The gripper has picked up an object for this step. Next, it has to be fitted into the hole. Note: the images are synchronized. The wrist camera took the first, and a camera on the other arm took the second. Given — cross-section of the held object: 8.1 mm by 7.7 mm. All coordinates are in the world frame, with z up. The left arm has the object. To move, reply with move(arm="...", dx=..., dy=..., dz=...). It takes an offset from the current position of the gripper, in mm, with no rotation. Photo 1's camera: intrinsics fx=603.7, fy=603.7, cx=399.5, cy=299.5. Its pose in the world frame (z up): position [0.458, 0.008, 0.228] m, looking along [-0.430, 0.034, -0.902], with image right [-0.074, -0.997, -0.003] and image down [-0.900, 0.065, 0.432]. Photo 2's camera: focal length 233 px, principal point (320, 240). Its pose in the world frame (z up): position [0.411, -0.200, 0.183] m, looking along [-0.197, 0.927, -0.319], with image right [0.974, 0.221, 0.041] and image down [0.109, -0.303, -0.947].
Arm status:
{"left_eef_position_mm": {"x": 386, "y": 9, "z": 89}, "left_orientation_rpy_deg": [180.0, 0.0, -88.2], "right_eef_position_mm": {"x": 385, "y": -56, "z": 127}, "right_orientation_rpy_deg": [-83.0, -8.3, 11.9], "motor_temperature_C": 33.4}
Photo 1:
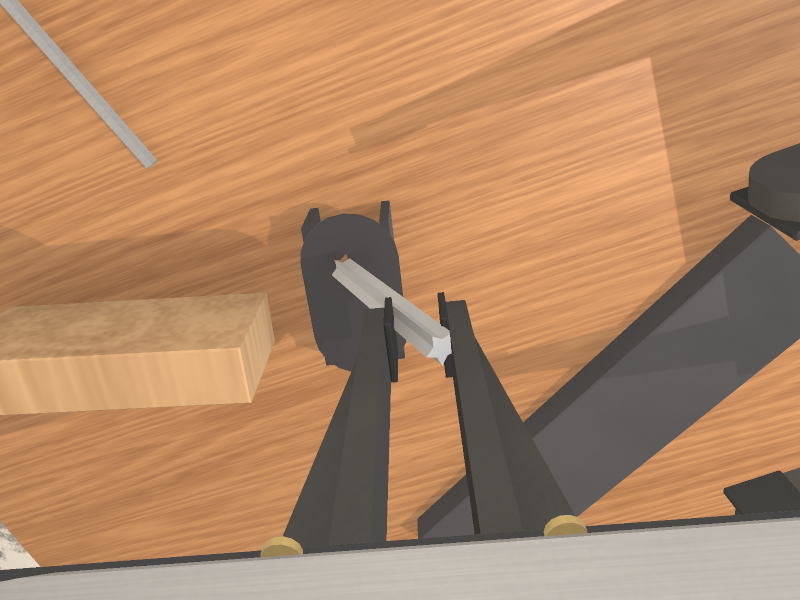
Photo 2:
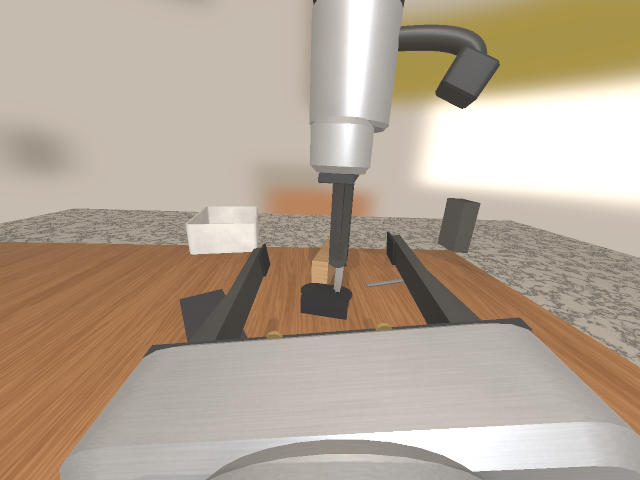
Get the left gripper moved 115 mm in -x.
move(arm="left", dx=-115, dy=0, dz=0)
